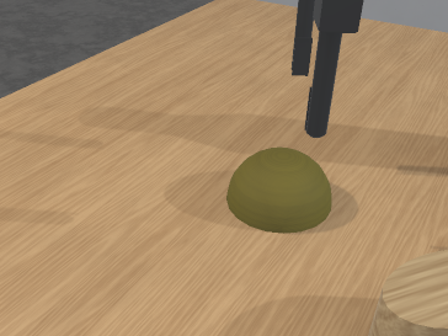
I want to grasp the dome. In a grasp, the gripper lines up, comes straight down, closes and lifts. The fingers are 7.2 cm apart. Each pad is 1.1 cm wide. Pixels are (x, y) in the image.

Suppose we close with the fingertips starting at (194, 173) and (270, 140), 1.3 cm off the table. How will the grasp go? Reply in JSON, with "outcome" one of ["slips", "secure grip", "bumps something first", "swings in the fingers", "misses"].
{"outcome": "misses"}
